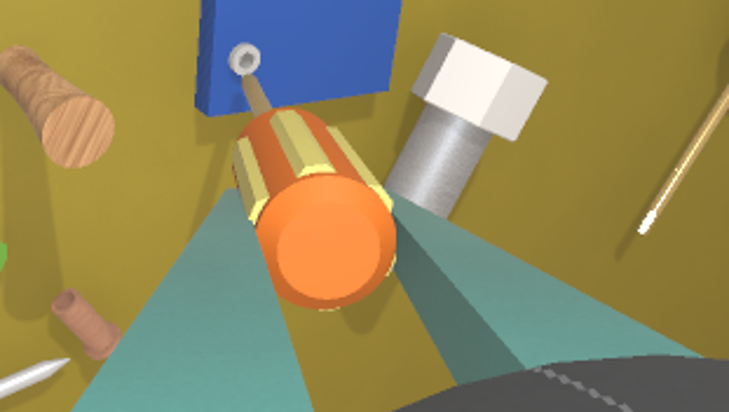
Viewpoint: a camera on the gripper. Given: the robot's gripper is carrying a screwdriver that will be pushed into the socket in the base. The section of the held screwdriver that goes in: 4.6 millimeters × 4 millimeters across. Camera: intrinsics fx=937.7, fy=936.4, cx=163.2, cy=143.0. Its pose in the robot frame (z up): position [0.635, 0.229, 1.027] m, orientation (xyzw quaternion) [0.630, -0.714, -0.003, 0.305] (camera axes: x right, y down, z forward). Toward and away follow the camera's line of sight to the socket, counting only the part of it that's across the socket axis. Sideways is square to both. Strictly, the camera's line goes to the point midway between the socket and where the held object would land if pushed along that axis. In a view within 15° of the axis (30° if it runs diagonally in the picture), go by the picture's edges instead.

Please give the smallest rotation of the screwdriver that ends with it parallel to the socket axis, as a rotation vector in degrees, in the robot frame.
[25, -12, 0]
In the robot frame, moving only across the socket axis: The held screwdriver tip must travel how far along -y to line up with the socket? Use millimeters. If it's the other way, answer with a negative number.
+1
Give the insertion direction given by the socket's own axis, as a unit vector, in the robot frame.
[0.00, 0.00, -1.00]
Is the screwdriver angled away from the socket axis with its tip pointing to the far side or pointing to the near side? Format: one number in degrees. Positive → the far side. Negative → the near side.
+27
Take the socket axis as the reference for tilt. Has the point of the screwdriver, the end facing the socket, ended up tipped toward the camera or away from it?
Away from it
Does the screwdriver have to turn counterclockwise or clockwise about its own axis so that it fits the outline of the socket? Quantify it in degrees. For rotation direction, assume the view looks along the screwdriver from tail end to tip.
Hard to tell from this view: probably between 21° clockwise and 21° counterclockwise. A closer look or another angle would help.
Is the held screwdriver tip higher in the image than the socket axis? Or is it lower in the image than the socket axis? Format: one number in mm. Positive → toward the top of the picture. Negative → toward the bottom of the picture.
-4
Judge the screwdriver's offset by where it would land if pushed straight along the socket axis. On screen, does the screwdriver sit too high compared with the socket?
No
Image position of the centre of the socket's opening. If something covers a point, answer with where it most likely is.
(246, 60)
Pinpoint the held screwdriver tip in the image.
(248, 81)
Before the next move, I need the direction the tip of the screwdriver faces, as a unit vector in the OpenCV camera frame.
[0.00, -0.25, 0.97]
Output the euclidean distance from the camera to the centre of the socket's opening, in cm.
26.0 cm
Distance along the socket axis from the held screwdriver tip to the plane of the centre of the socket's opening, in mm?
3 mm
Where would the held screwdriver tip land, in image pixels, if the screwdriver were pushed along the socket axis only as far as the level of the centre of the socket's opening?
(242, 77)
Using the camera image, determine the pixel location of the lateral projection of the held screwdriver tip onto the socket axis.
(252, 64)
